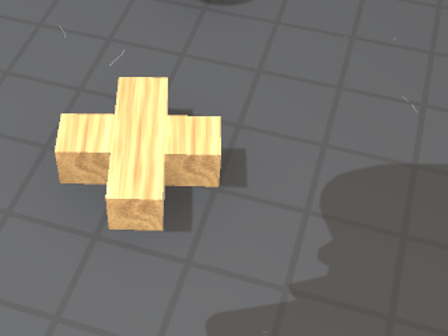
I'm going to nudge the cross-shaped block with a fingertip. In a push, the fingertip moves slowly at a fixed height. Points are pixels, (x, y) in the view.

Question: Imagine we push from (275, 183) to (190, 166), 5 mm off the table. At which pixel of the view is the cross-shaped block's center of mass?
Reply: (139, 150)

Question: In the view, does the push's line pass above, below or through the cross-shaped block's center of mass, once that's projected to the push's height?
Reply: Through it

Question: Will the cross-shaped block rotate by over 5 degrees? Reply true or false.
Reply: false
